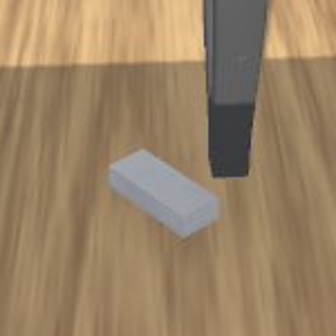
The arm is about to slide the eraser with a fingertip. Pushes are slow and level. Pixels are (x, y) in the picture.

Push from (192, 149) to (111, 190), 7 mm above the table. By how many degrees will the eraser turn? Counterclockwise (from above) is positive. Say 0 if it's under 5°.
60
